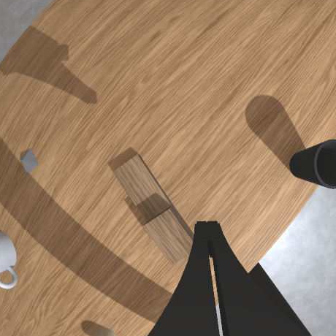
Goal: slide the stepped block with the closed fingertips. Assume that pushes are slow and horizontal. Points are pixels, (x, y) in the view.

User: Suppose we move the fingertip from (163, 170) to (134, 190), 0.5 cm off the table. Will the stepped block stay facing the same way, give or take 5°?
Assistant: No
